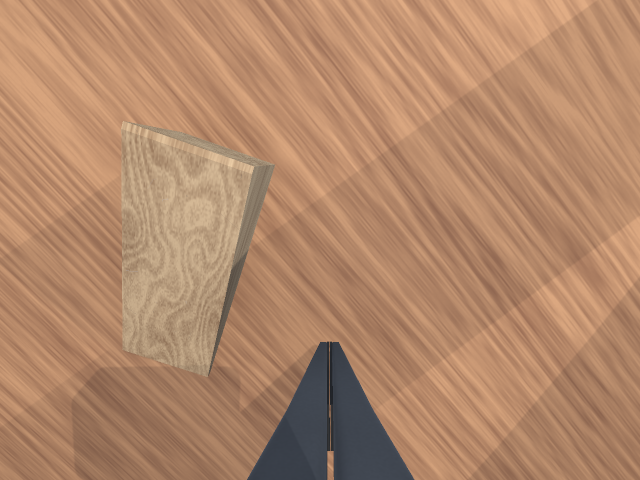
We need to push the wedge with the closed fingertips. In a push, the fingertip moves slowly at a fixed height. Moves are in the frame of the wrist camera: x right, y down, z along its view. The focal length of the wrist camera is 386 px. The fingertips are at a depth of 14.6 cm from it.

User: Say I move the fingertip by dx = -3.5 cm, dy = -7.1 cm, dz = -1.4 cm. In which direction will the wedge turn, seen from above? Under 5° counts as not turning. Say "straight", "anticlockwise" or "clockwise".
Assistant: anticlockwise

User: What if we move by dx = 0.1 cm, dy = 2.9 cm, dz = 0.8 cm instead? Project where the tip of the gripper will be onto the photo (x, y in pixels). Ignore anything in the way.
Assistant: (332, 425)
